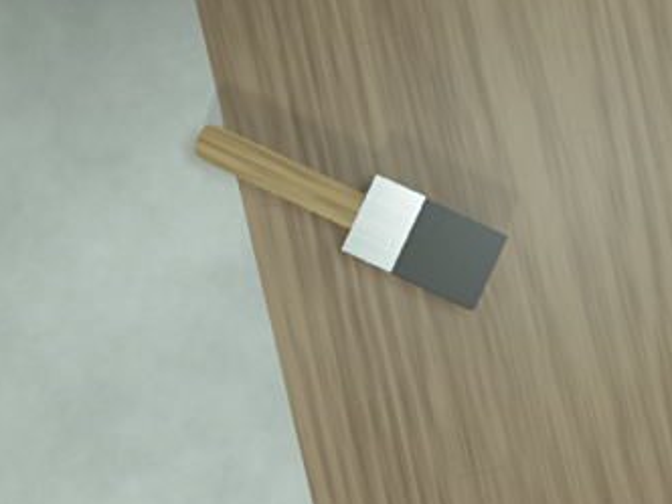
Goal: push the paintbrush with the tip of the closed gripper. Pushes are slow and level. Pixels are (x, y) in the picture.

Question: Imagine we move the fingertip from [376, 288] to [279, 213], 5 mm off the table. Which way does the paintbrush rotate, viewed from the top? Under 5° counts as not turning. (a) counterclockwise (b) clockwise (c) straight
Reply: c
